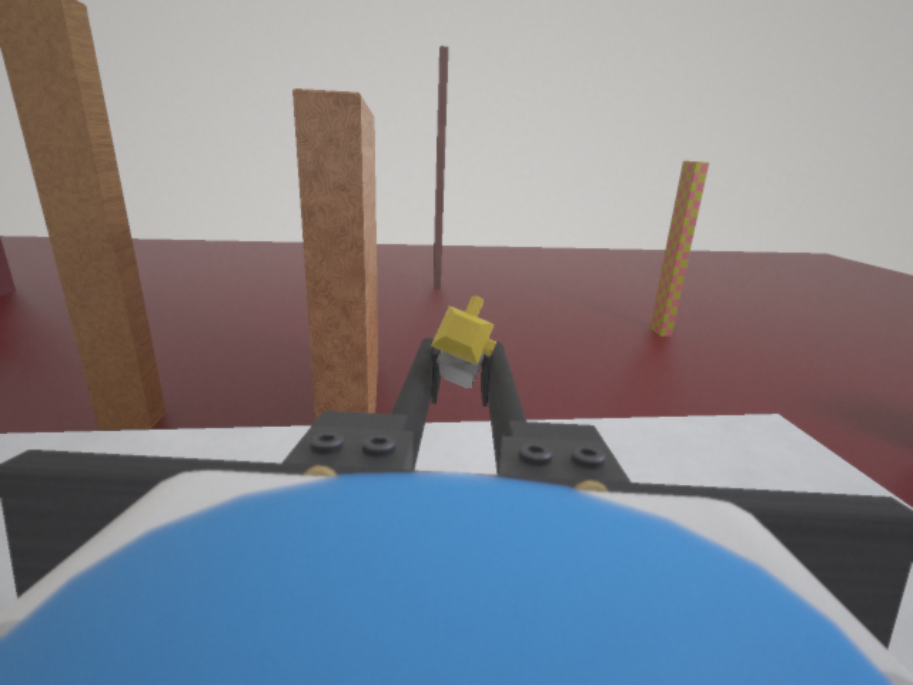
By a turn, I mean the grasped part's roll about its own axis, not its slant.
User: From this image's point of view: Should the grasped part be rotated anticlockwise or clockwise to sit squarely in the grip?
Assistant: anticlockwise
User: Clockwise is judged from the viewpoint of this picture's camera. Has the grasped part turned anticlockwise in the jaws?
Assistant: no
